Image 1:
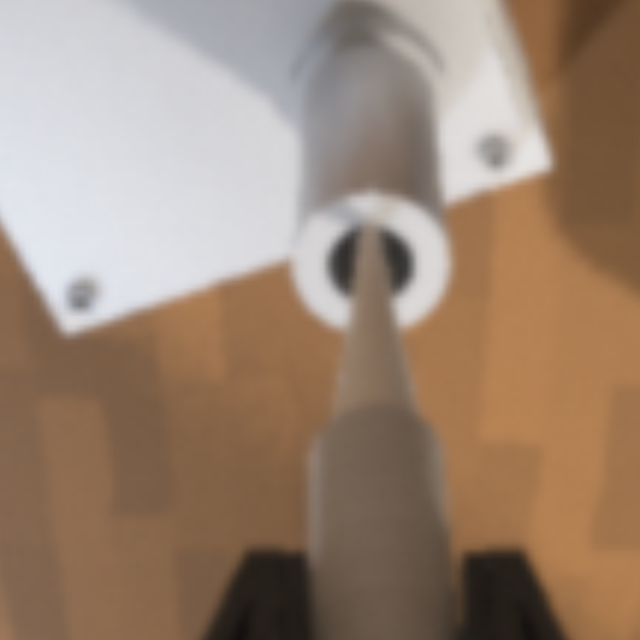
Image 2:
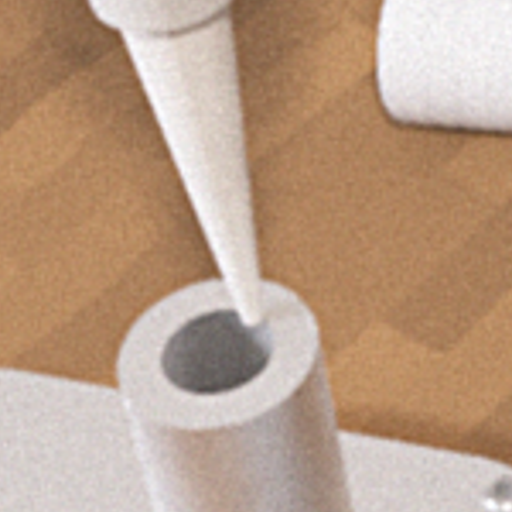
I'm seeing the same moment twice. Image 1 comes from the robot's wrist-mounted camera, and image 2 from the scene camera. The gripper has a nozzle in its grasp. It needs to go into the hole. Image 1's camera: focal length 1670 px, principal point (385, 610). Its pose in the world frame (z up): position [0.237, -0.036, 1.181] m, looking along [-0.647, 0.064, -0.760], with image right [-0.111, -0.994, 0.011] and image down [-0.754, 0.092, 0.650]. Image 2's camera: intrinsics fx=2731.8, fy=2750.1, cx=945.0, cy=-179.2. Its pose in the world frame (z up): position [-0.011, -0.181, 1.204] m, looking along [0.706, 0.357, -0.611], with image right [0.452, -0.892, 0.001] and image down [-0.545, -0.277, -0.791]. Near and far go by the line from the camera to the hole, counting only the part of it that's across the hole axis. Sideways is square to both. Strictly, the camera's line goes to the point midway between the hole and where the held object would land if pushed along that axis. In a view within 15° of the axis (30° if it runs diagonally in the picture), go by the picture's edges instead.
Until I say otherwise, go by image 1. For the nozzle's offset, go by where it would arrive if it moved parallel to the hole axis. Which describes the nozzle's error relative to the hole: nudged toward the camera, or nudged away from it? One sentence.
It's nudged toward the camera.
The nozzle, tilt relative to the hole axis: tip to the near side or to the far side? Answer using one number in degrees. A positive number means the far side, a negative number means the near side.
-2.0
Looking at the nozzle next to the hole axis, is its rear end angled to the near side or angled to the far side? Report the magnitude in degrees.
2.0 degrees to the far side
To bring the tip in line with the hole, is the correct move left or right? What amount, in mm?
0 mm
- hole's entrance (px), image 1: (371, 265)
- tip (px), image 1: (369, 229)
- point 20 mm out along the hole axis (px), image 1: (371, 345)
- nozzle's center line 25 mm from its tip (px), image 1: (373, 335)
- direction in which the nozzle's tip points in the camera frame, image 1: [-0.02, -0.68, 0.74]
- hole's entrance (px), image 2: (218, 351)
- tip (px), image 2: (253, 317)
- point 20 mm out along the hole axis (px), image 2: (186, 217)
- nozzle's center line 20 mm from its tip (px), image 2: (220, 189)
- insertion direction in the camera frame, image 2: [0.00, 0.79, 0.61]
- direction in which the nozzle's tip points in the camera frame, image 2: [0.01, 0.77, 0.64]
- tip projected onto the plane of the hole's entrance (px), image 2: (253, 318)
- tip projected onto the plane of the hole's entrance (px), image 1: (369, 229)
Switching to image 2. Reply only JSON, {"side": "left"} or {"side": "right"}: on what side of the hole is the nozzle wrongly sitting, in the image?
{"side": "right"}
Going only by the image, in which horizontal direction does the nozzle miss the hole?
Rightward
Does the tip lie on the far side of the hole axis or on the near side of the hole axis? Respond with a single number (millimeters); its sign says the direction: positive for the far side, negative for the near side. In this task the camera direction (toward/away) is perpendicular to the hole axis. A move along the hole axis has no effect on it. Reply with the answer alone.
3
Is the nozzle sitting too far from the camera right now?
Yes
